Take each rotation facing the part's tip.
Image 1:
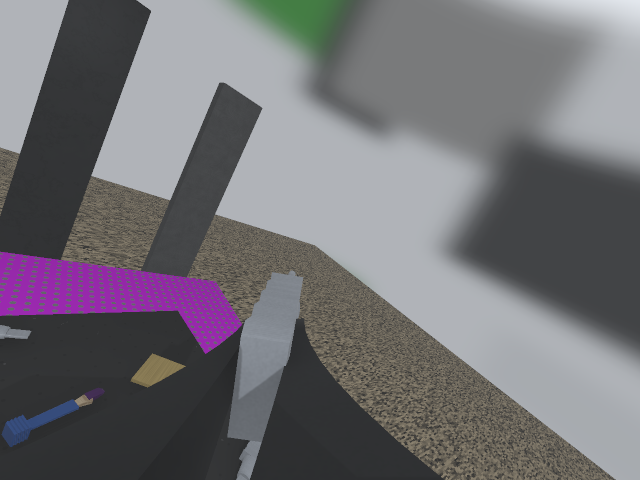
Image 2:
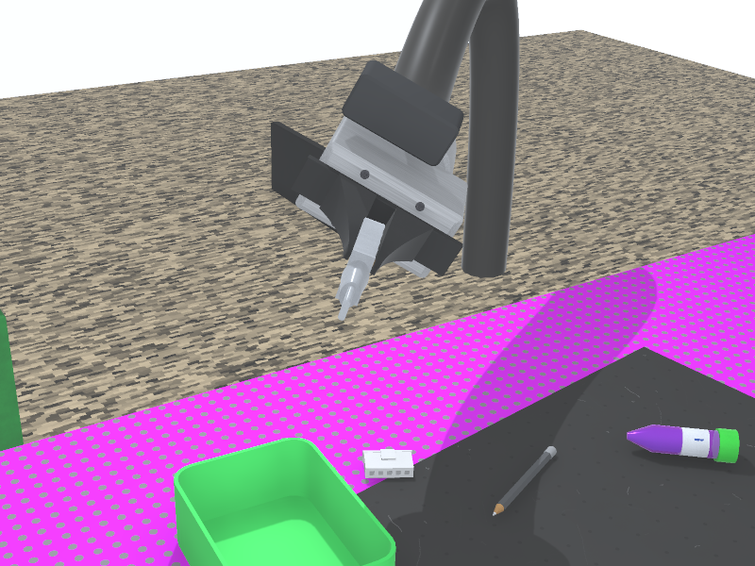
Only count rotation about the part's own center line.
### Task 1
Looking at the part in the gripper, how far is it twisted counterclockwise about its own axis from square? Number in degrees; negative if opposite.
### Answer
10
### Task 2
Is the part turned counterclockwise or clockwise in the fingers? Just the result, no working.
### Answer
Counterclockwise
